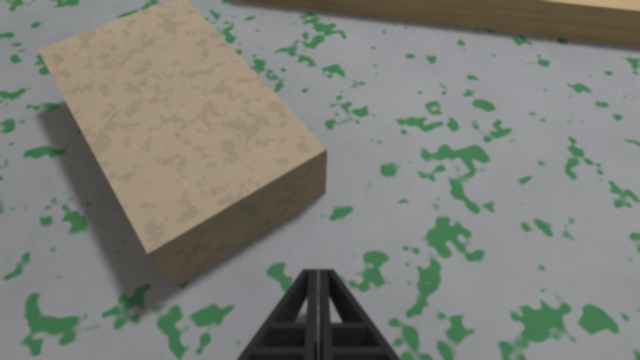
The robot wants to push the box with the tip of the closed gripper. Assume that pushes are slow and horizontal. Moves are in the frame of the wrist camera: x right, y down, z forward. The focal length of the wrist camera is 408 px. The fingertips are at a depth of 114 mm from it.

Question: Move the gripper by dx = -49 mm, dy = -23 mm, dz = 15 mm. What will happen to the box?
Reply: It slides, and turns clockwise by about 15° (seen from above).

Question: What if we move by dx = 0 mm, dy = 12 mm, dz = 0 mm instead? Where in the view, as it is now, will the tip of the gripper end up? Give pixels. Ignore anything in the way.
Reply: (317, 323)

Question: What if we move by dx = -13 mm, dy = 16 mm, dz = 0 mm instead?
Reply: (272, 336)

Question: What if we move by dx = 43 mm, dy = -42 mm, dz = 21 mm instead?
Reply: (448, 137)

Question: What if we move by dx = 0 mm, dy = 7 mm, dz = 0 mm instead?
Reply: (318, 307)
